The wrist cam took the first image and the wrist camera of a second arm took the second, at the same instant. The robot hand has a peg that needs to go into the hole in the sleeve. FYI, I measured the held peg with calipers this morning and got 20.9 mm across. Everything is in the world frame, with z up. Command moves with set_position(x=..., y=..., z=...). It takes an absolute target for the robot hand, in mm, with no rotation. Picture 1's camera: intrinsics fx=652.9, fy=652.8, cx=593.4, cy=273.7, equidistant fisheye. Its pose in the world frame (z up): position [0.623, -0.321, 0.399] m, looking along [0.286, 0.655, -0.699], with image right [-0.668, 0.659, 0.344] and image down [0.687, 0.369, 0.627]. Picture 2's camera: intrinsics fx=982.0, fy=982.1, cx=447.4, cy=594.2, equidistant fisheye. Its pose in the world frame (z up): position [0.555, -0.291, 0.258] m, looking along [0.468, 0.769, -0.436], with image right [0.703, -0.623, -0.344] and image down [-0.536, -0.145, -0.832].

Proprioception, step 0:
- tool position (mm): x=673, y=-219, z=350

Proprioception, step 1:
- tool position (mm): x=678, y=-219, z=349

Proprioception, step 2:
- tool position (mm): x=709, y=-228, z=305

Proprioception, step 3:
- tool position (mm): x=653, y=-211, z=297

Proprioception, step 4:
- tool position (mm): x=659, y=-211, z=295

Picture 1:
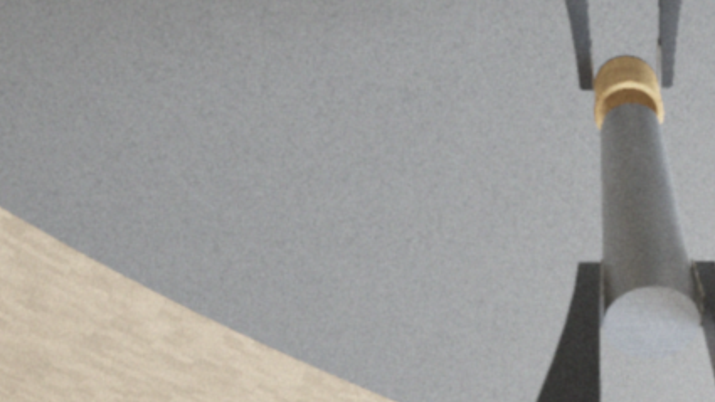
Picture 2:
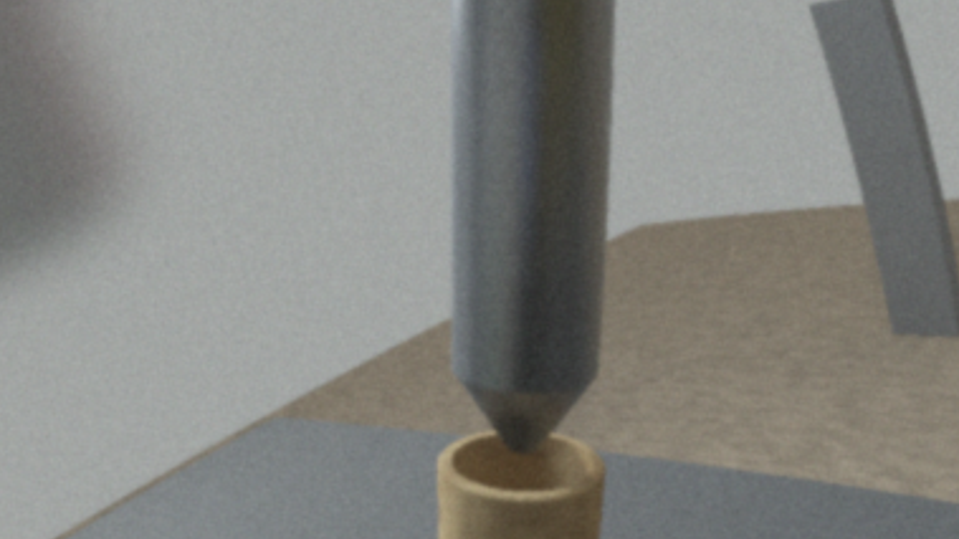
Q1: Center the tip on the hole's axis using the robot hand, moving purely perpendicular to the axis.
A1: set_position(x=659, y=-211, z=295)

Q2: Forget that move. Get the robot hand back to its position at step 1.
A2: set_position(x=678, y=-219, z=349)
